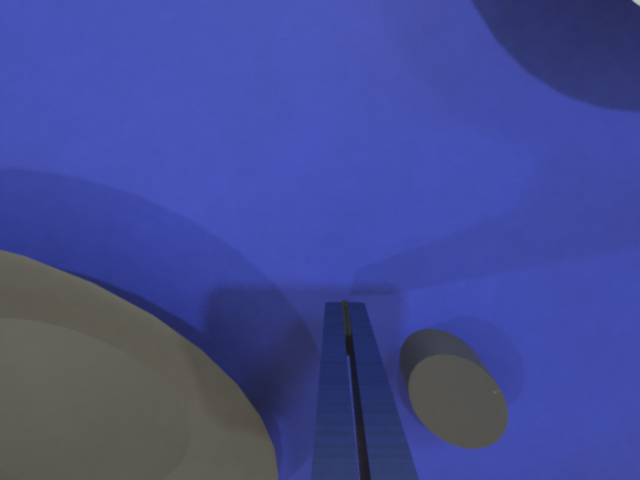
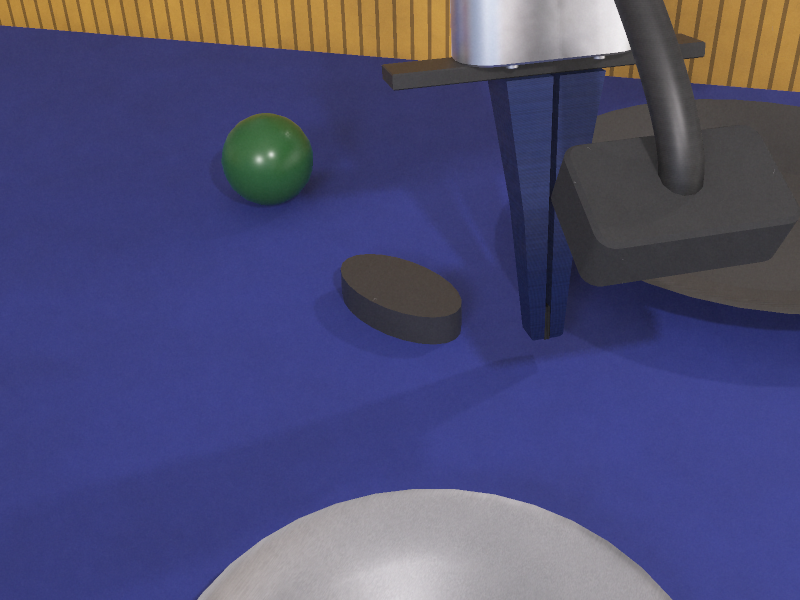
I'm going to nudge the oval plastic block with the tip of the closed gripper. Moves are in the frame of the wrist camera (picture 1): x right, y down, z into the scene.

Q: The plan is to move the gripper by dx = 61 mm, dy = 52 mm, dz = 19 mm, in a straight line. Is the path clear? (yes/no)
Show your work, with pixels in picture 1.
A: Path of the gripper's tip: (343, 310) to (476, 416)
Height above the table: 11 mm to 15 mm
After 31 mm, a finger hits the oval plastic block at (414, 370).
Answer: no

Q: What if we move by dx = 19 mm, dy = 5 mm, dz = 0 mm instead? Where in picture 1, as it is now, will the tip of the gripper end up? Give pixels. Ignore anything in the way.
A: (392, 322)
